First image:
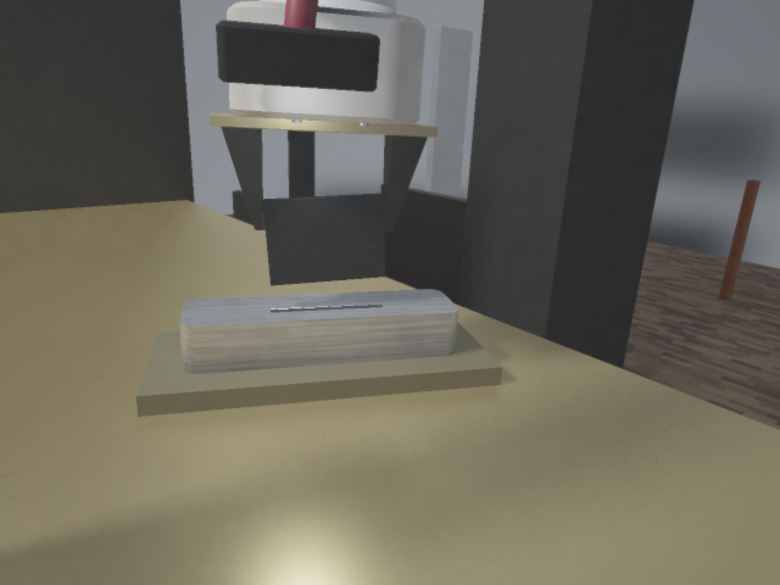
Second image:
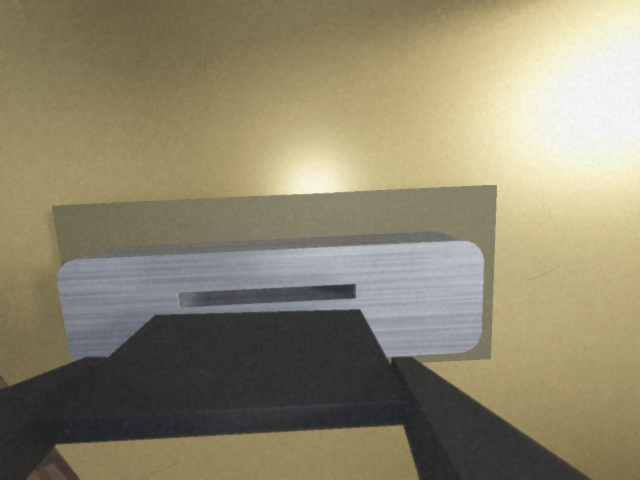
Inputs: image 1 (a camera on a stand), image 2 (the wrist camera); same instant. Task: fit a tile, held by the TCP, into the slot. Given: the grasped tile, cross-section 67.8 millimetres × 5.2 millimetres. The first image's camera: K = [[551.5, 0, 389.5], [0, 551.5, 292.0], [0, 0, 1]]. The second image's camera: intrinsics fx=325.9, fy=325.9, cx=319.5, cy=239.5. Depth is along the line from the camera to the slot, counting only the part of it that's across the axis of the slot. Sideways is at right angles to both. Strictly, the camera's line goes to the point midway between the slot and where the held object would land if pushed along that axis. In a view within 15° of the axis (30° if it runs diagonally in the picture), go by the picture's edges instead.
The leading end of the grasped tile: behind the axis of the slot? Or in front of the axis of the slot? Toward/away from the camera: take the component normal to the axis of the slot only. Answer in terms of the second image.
Behind
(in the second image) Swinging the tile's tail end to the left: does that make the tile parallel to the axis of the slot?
Yes
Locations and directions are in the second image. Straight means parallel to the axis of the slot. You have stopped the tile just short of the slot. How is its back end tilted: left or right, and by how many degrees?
Right, 3°
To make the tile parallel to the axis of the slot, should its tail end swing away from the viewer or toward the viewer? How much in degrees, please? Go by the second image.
Away, 1°
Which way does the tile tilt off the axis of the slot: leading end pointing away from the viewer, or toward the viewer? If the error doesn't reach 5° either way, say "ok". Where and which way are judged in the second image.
ok
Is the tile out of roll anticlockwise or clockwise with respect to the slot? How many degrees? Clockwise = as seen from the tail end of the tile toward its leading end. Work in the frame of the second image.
Clockwise, 3°
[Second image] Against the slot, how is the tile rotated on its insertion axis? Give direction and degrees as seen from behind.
Clockwise 3°
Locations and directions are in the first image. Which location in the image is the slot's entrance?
(328, 308)
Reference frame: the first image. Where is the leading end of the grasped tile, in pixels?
(328, 280)
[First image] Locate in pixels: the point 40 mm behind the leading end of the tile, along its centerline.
(324, 213)
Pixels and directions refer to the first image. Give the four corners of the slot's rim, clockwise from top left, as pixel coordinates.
(270, 309), (383, 303), (385, 307), (271, 312)
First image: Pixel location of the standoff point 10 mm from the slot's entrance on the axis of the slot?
(329, 292)
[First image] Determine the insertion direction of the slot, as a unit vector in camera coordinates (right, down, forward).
[-0.04, 0.95, 0.32]
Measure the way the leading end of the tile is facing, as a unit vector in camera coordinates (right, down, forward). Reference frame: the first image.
[0.02, 0.94, 0.33]
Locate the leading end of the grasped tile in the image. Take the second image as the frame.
(260, 318)
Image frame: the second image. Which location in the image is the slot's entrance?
(267, 295)
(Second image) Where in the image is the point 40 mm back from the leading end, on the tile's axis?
(241, 391)
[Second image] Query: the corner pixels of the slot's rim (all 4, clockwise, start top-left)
(177, 293), (355, 284), (355, 298), (179, 307)
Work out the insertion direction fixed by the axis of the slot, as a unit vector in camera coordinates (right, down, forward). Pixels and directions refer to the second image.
[-0.02, -0.15, 0.99]
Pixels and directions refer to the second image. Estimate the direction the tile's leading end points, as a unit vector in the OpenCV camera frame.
[-0.08, -0.15, 0.99]
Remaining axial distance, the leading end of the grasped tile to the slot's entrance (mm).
17 mm
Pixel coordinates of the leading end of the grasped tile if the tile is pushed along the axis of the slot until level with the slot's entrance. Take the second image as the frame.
(267, 301)
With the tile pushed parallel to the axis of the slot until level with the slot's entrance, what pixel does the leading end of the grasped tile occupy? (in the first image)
(328, 306)
